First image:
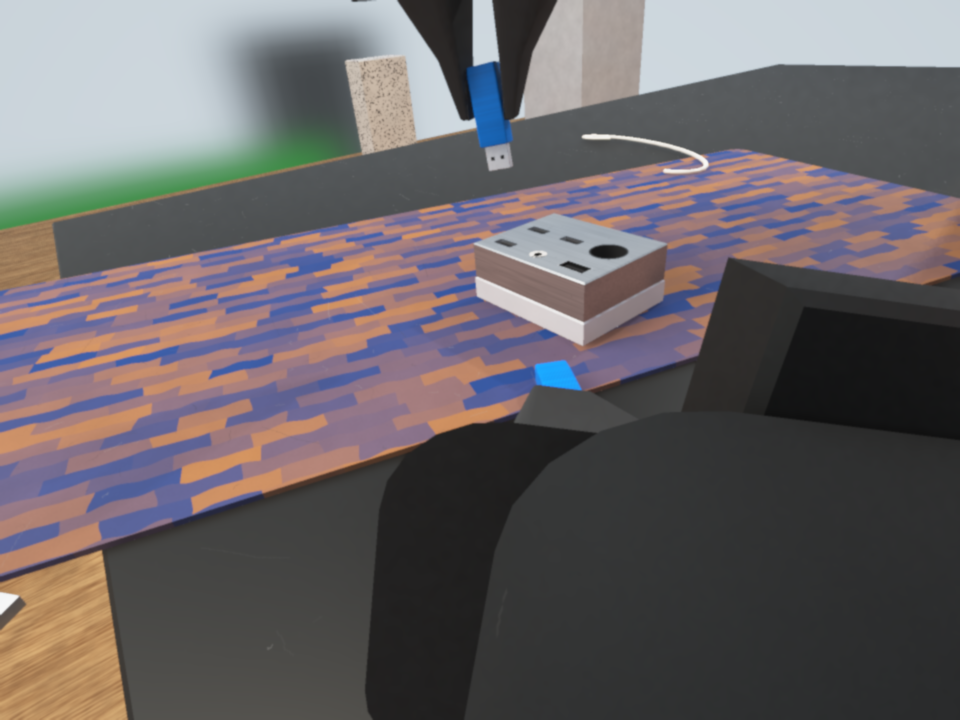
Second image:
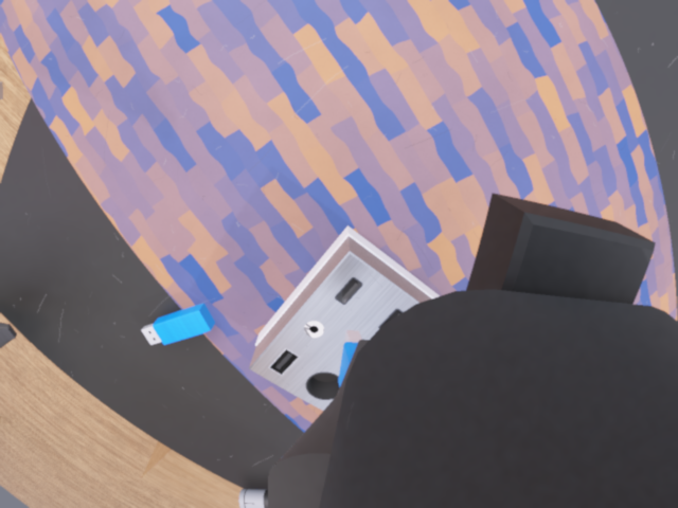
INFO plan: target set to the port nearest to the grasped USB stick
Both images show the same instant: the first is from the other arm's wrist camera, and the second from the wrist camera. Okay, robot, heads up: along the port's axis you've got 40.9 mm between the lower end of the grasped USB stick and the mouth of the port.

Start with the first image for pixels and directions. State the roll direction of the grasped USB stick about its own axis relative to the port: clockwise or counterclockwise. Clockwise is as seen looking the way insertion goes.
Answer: counterclockwise

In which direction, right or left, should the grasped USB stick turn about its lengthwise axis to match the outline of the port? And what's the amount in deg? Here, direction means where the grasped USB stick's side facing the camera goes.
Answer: 30° left

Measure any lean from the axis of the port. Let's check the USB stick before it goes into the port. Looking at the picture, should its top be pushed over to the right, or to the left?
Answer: Right

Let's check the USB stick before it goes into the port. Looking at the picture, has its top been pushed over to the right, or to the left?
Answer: Left

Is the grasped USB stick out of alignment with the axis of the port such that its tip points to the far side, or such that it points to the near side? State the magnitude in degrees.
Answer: 9° to the near side

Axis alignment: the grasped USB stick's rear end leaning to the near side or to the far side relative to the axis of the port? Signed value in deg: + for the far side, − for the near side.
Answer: 9
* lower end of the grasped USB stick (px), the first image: (501, 168)
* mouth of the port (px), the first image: (505, 243)
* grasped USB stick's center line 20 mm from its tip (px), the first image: (493, 128)
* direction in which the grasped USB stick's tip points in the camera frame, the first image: [0.20, 0.90, 0.38]
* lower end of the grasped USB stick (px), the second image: (350, 345)
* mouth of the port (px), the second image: (348, 291)
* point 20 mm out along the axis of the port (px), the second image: (349, 314)
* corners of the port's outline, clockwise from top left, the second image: (353, 277), (362, 284), (344, 303), (335, 297)
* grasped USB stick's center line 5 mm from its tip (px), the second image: (352, 352)
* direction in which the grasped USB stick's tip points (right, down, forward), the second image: [-0.13, -0.22, 0.97]
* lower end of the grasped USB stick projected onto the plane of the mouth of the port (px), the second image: (348, 291)
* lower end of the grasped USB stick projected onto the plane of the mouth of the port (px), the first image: (505, 243)

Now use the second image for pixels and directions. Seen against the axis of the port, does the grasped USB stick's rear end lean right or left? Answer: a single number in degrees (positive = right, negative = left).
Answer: 8

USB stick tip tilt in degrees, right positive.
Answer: -8
